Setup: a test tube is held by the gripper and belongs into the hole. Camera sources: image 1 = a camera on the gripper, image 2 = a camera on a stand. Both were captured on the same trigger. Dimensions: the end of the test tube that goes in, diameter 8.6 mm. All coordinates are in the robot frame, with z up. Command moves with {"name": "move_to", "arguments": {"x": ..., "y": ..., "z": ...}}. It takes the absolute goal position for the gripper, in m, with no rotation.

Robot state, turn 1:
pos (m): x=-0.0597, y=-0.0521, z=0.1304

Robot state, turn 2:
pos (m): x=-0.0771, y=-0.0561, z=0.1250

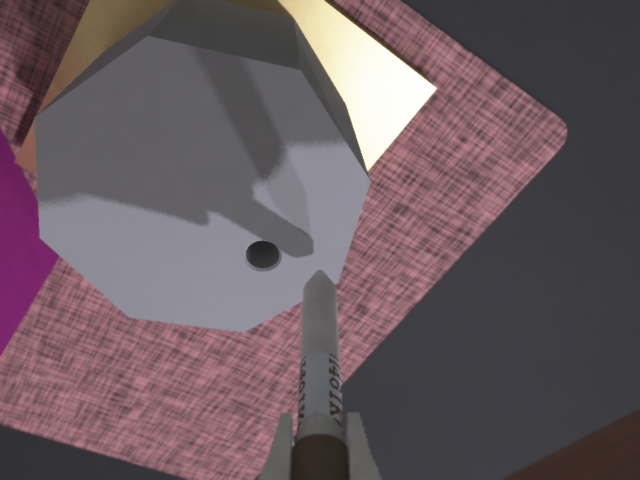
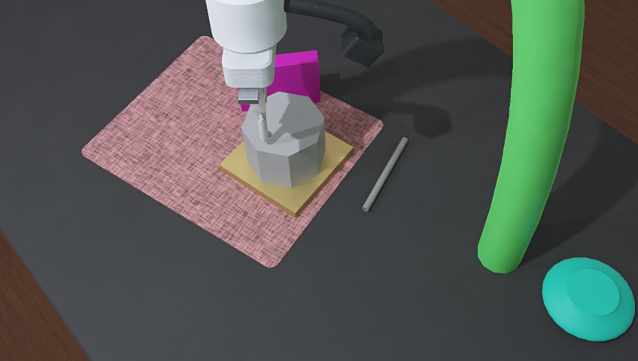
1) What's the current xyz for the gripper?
x=-0.0771, y=-0.0561, z=0.1250

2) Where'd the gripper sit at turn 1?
x=-0.0597, y=-0.0521, z=0.1304

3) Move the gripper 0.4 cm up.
{"name": "move_to", "arguments": {"x": -0.0771, "y": -0.0561, "z": 0.1290}}

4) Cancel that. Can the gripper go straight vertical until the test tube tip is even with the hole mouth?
{"name": "move_to", "arguments": {"x": -0.0771, "y": -0.0561, "z": 0.1182}}
